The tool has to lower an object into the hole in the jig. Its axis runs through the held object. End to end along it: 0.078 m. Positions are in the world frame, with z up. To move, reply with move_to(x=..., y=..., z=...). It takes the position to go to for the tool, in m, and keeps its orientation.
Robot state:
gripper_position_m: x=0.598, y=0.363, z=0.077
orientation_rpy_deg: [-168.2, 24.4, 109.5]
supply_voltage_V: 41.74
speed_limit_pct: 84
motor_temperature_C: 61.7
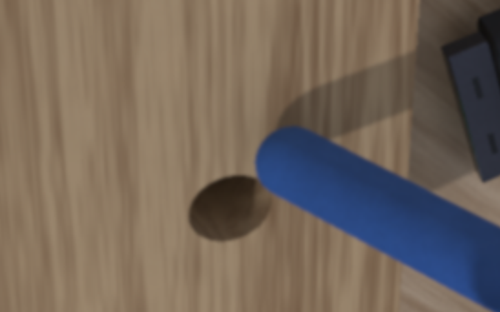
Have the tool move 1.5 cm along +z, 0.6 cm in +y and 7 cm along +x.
move_to(x=0.668, y=0.369, z=0.092)
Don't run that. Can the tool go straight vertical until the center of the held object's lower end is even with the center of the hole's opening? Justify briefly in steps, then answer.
Now at x=0.598, y=0.363, z=0.077
Move by x=0.000, y=0.000, z=-0.002
x: 0.598 + 0.000 = 0.598
y: 0.363 + 0.000 = 0.363
z: 0.077 - 0.002 = 0.075
So: move_to(x=0.598, y=0.363, z=0.075)
